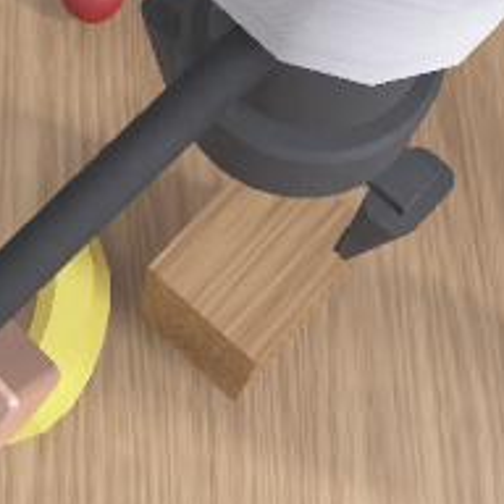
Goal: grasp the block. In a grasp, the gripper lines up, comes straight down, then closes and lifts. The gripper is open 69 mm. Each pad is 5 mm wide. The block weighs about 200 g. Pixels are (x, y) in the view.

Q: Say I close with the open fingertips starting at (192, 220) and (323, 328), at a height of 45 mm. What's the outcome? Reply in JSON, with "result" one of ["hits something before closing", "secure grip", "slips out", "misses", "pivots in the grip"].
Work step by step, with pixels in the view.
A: Way in: clear.
The fingers overlap it by 37 mm from their tips.
Width at the pads: 55 mm
Once gripped, the pads press on it head-on.
Weight: about 200 g
Center of mass: (251, 275), 2 mm horizontally from the middle of where it's gripped
The pads can hold that.
Answer: {"result": "secure grip"}
